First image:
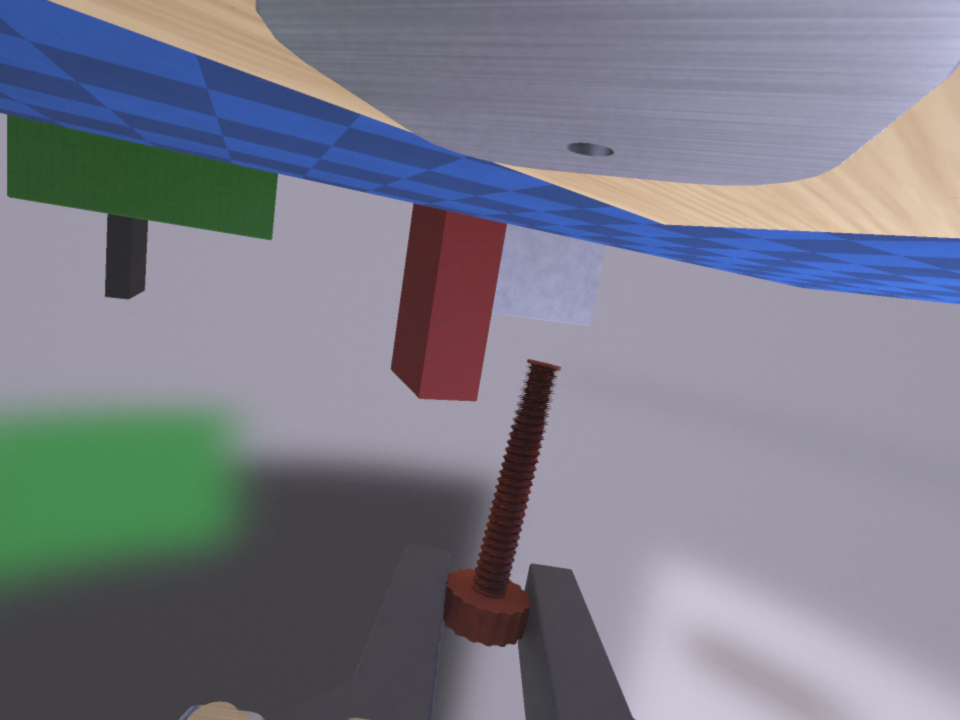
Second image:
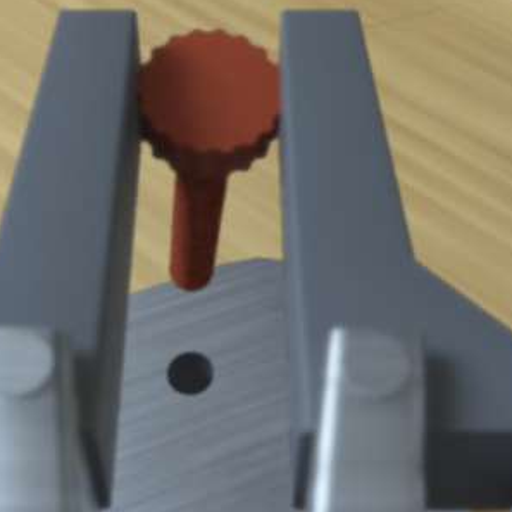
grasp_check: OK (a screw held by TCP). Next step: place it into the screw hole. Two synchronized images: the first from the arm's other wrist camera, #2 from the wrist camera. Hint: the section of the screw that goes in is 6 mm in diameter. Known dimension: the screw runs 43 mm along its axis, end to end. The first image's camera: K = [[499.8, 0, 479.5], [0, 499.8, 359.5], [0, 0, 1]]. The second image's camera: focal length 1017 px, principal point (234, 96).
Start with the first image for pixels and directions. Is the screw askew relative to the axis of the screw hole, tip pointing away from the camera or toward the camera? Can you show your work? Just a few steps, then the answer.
If it were straight, the screw would be seen about 99° from end-on
It's seen about 89° from end-on
Its back end leans 99 - 89 = 10° toward the camera, so its tip points away from the camera
Answer: Away
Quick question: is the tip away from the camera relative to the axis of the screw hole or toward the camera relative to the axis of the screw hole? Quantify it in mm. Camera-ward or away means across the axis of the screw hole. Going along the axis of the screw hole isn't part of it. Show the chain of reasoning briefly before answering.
The first image: tip at (544, 362), screw hole at (589, 149)
The second image: tip at (191, 271), screw hole at (190, 373)
Let g be the gap along the axis, d the offset away from the first image's camera, and s the offset to the right in the first image
s ≈ -0.6 mm
In the first image it looks 32.3 mm out along the axis: 0.97 g + 0.24 d = 32.3
In the second image it looks 12.8 mm out along the axis: 0.48 g + 0.88 d - 0.07 s = 12.8
Solving: g = 34.3 mm, d = -4.2 mm
Answer: Toward, 4.2 mm
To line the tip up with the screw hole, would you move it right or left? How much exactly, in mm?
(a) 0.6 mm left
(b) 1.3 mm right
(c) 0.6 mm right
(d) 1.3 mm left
c
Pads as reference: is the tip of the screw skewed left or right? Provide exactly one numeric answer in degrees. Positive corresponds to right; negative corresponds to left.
5
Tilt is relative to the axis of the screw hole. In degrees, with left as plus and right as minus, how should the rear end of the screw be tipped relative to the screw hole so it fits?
-3°
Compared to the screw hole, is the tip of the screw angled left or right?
Right.
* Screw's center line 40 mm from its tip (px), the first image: (485, 601)
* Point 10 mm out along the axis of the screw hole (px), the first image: (577, 214)
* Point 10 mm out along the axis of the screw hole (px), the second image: (188, 340)
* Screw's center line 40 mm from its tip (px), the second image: (209, 105)
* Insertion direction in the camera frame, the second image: [0.00, 0.69, 0.73]
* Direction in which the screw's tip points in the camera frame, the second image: [-0.08, 0.55, 0.83]
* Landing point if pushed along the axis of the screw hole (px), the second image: (198, 395)
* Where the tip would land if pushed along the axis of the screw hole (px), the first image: (587, 142)
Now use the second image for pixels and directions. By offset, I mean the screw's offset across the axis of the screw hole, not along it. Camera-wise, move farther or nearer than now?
Farther
